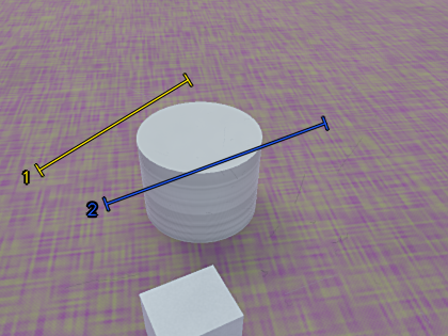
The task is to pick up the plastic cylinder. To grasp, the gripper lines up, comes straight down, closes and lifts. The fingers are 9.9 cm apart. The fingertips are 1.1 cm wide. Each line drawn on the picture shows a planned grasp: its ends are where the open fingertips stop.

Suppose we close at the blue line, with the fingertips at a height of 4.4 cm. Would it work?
No.
